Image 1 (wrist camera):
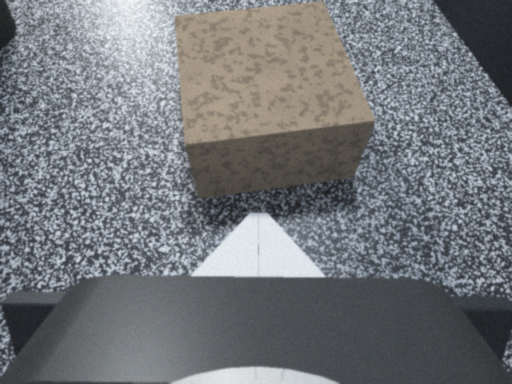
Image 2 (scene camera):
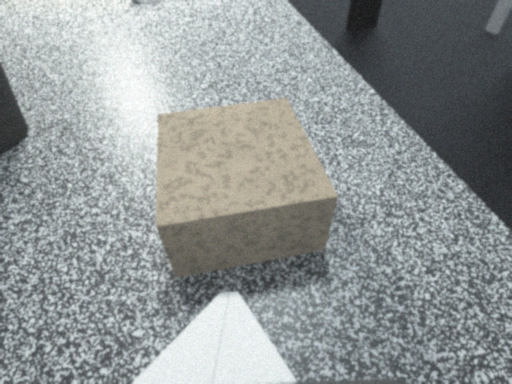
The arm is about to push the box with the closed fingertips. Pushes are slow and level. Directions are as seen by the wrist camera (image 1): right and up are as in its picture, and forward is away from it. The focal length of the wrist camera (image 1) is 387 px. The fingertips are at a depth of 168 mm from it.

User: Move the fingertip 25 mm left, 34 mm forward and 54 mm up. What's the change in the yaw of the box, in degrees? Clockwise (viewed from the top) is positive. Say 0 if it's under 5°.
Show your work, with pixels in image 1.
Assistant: The push goes from (258, 223) to (210, 114).
In image 1, it goes mostly up.
The center of mass is at (263, 95).
The push's line passes left of the center of mass.
Pushing up, left of the center of mass, turns it clockwise.
Answer: 25
